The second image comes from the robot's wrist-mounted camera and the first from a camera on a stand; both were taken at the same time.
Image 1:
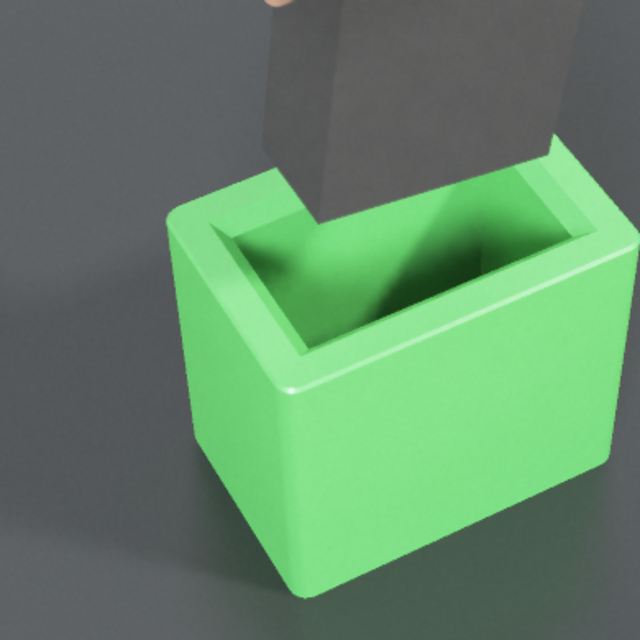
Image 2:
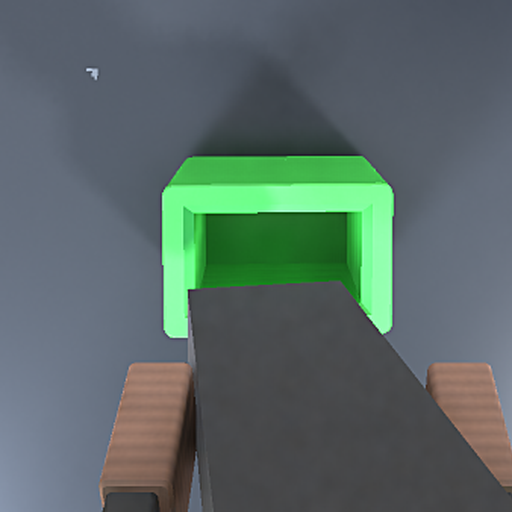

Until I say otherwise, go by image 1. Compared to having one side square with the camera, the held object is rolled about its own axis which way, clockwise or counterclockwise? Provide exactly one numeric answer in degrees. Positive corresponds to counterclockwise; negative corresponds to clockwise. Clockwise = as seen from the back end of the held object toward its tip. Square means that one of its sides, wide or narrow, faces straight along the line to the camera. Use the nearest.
35
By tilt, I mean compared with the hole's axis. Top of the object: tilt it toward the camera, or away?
Toward
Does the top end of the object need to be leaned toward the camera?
Yes
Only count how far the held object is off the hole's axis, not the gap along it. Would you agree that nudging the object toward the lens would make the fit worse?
Yes
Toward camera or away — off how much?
6.6 mm toward the camera.
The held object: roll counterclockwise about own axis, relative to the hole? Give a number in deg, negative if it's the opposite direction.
0
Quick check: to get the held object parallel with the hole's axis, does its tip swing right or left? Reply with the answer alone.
right
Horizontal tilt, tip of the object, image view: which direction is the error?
Left
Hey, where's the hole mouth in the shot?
(401, 225)
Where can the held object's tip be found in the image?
(405, 157)
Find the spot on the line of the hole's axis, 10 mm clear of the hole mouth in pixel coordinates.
(401, 164)
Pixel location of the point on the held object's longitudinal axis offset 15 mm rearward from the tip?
(422, 45)
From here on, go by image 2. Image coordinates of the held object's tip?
(264, 317)
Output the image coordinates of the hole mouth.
(278, 260)
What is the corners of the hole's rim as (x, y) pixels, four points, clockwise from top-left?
(193, 215), (363, 213), (362, 305), (194, 308)
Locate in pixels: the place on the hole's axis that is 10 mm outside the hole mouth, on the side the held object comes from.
(279, 274)
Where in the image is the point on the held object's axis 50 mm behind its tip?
(315, 447)
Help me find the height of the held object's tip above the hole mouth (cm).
1.77 cm
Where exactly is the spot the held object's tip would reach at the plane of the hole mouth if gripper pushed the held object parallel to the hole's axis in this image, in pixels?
(264, 289)
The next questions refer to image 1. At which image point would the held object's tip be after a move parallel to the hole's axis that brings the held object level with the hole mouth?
(404, 268)
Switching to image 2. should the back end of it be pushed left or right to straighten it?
left
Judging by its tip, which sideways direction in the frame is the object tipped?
Left
